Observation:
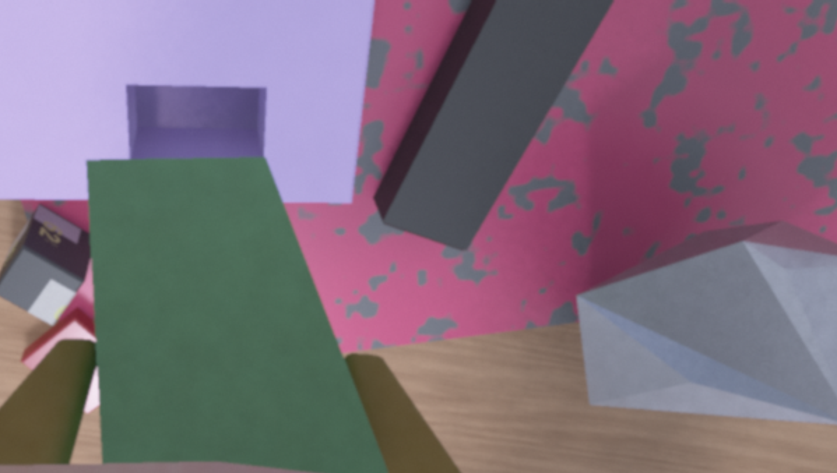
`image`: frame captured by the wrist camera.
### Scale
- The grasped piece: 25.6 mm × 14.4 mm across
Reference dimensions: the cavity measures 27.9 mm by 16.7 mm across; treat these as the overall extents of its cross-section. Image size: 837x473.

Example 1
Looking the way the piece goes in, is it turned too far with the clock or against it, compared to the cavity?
With it
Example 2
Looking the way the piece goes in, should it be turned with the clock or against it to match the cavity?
Against it
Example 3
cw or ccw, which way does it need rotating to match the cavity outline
ccw
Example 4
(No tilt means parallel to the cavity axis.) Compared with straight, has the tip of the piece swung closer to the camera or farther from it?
closer
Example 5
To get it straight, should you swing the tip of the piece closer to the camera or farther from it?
farther
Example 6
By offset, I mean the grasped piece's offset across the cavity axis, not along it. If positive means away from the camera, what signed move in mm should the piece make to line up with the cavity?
+6.2 mm
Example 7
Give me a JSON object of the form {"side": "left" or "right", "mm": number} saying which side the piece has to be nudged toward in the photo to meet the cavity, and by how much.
{"side": "right", "mm": 3.0}
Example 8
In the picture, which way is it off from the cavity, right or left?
left
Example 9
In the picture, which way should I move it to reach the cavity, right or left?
right
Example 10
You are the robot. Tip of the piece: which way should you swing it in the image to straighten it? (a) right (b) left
a
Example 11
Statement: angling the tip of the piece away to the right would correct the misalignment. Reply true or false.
true
